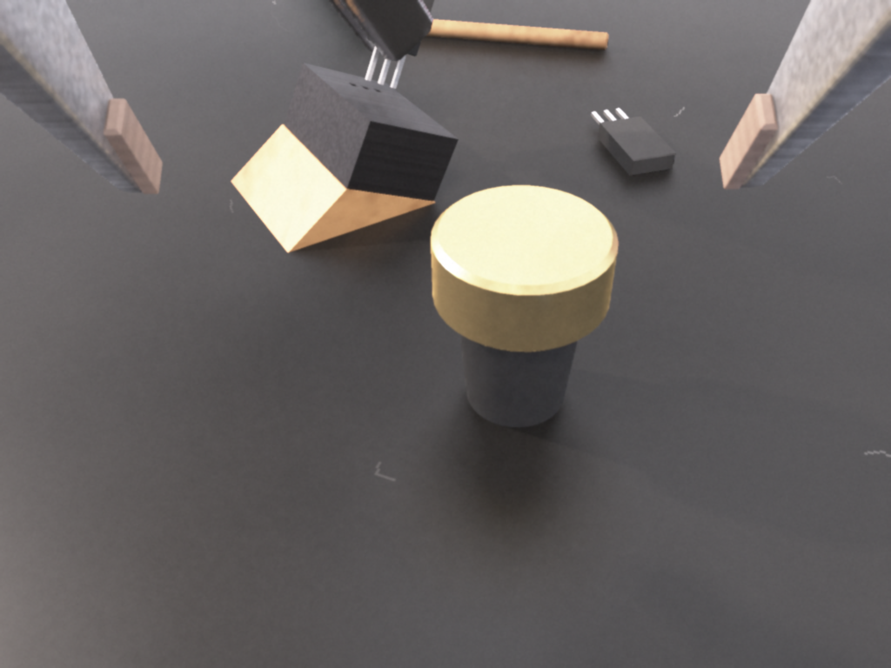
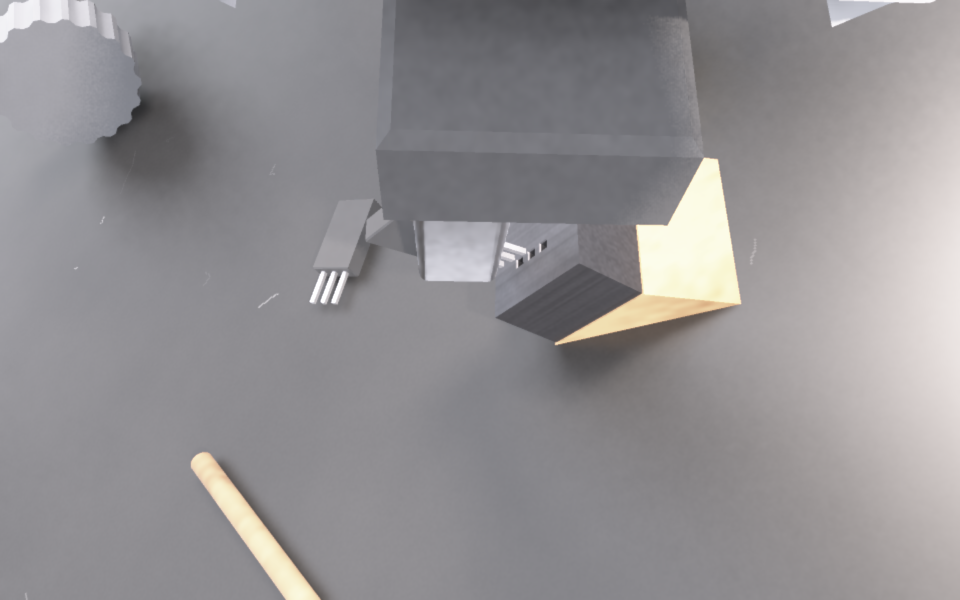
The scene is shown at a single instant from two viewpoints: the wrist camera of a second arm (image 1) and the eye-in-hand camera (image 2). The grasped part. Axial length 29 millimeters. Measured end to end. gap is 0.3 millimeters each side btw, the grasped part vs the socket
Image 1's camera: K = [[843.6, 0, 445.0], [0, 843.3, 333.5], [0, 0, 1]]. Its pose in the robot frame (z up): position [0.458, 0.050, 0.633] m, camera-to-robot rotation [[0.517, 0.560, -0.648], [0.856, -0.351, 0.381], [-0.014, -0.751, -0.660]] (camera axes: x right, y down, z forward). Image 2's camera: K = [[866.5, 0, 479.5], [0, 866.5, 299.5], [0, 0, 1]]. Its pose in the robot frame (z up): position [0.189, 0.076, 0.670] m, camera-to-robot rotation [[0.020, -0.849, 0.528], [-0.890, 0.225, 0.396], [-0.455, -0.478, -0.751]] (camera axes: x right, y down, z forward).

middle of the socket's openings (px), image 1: [366, 87]
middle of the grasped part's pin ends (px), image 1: [380, 84]
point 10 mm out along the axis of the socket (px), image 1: [380, 47]
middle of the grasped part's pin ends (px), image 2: [513, 258]
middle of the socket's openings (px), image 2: [531, 253]
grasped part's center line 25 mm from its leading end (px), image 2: [401, 224]
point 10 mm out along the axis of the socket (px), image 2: [489, 234]
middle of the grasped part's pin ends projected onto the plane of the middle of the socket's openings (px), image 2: [519, 261]
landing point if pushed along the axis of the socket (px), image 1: [378, 90]

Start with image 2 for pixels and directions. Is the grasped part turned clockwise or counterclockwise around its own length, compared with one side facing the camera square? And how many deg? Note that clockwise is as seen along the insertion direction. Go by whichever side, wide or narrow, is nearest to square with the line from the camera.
counterclockwise, 30.9 deg

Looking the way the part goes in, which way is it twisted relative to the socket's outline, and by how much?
Clockwise, 6.7°

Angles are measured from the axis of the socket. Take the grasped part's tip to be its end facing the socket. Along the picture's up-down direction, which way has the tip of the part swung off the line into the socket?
Upward

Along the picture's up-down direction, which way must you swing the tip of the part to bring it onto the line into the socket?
Downward

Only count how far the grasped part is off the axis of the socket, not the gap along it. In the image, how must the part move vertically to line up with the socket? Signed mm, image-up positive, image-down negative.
+2.3 mm

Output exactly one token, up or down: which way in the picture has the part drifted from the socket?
down

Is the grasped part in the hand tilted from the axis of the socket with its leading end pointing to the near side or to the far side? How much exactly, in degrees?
far side, 2.8 deg

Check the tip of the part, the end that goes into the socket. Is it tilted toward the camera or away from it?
Away from it

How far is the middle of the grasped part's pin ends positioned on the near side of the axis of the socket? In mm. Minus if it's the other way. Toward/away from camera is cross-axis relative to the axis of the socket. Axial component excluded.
-2.6

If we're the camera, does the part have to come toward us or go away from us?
toward us

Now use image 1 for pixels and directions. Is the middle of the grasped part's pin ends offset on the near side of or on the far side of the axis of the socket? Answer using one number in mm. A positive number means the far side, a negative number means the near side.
1.9

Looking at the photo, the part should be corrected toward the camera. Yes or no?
Yes
